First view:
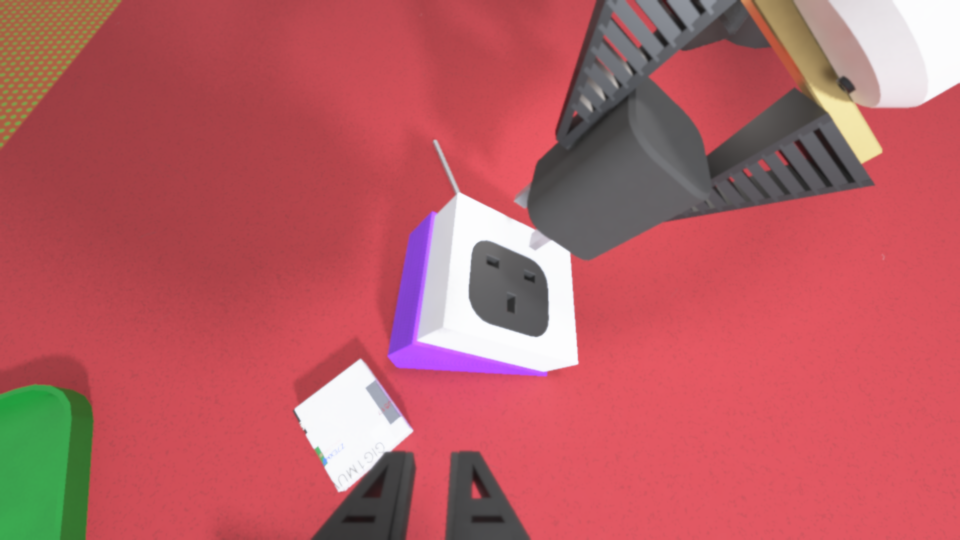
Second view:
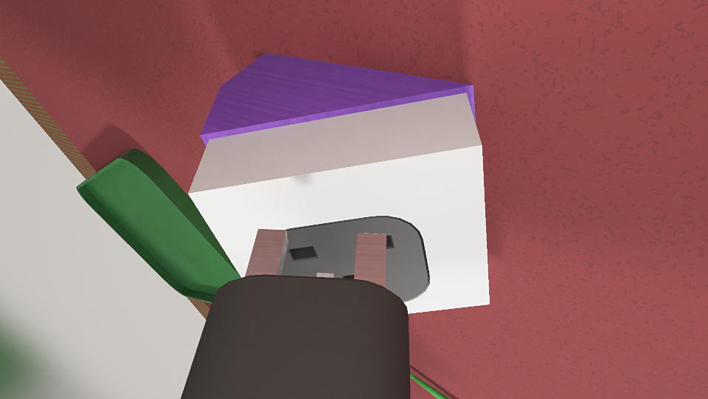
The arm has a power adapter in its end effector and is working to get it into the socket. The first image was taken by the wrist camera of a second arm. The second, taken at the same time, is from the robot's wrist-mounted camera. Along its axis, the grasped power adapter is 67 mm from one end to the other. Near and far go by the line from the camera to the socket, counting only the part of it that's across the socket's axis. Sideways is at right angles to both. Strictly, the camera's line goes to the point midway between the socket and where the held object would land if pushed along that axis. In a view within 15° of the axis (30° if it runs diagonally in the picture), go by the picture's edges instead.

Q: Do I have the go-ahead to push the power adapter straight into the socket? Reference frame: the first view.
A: No. Tilt the power adapter's tail end 2° to the far side, pivoting on its tip. Roll it 12° counterclockwise, as seen from its tail end. Move the power adapter 17.2 mm toward the bottom of the picture and 15.6 mm to the near side. Then push it straight in.
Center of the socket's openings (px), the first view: (512, 287)
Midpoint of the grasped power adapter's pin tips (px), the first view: (534, 230)
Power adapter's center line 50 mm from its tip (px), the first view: (628, 163)
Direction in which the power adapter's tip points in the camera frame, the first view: [-0.53, 0.38, 0.76]
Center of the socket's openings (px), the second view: (348, 269)
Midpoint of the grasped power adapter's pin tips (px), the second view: (324, 262)
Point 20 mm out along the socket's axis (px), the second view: (346, 330)
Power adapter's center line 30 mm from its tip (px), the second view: (308, 386)
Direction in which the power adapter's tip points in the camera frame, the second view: [0.06, -0.70, 0.71]
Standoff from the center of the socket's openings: 15.6 mm
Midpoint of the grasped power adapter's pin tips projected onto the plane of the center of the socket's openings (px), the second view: (328, 215)
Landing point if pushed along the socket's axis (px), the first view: (512, 244)
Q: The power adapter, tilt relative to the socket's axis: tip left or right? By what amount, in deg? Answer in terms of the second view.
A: Right, 3°
